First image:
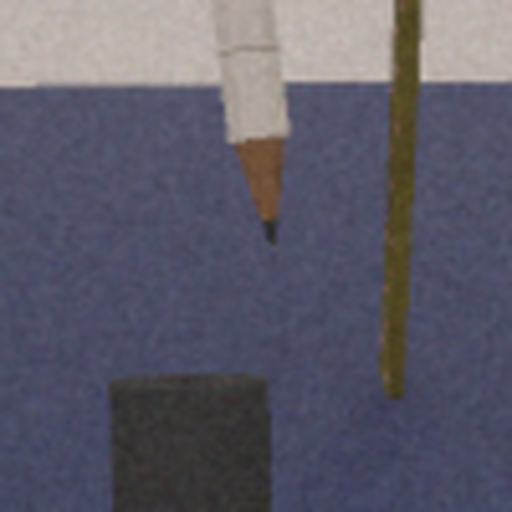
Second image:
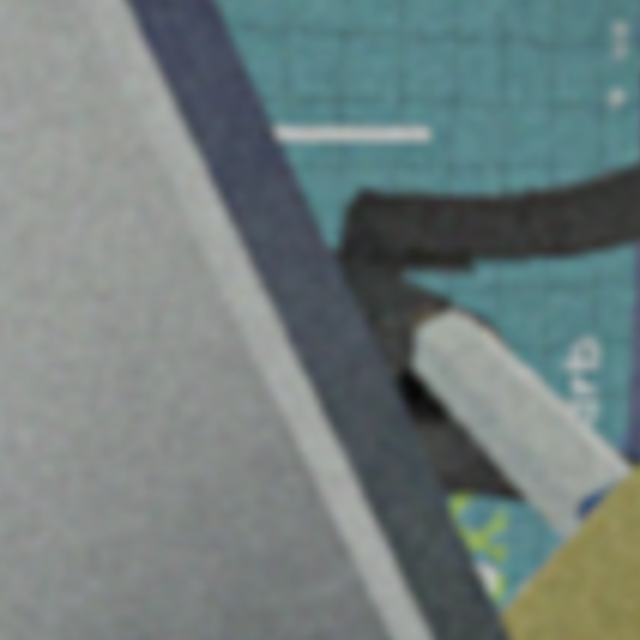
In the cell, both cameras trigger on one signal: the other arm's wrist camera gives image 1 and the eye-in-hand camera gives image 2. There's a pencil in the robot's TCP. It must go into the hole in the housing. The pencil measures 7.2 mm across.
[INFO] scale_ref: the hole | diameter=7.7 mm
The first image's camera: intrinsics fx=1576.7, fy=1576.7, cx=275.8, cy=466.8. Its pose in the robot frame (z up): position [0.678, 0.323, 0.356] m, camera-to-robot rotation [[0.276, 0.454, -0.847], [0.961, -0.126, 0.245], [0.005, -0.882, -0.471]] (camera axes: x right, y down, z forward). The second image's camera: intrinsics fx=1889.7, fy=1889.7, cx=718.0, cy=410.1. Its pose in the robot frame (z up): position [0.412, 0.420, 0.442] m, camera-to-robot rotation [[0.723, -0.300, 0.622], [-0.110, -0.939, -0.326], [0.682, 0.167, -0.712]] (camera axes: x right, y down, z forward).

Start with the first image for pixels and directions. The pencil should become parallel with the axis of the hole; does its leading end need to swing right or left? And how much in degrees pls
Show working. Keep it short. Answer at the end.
Leading end at [272, 245]
20 mm back along its center line: [251, 75]
If it were straight, that would be at [269, 74]
The difference has a component of 18.4 px left
At about 8.51 px/mm, that's 18.4 / 8.51 = 2.2 mm
Its rear end leans asin(2.2 / 20) = 6° that way, so its leading end points right
Answer: 6° left

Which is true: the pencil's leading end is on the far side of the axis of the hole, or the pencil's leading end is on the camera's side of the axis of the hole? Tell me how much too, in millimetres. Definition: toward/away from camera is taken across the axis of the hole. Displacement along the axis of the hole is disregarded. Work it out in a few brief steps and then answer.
The first image: leading end at [272, 245], hole at [188, 379]
The second image: leading end at [417, 313], hole at [432, 390]
Let g be the gap along the axis, d the offset away from the first image's camera, and s the offset to the right in the first image
s ≈ 10.2 mm
In the first image it looks 15.7 mm out along the axis: 1.0 g + 0.08 d = 15.7
In the second image it looks -5.5 mm out along the axis: 0.3 g - 0.79 d - 0.54 s = -5.5
Solving: g = 15.2 mm, d = 5.8 mm
Answer: 5.8 mm to the far side

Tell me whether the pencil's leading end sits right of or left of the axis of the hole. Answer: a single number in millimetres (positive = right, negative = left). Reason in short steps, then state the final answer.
Leading end at [272, 245], hole at [188, 379]
Gap along the axis ≈ 15.3 mm
Pushed straight in, it lands at [275, 374]
Its miss has a component of 86.4 px right
Scale that way ≈ 8.43 px/mm
Offset = 86.4 / 8.43 = 10.2 mm
Answer: 10.2
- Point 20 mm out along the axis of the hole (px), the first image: [184, 206]
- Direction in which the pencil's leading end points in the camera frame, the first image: [0.13, 0.98, 0.14]
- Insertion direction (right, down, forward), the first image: [0.02, 0.99, 0.14]
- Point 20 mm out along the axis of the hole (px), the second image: [484, 427]
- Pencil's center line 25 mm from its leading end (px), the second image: [487, 387]
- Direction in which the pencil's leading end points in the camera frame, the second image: [-0.38, -0.29, 0.88]
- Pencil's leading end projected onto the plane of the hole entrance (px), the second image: [381, 292]
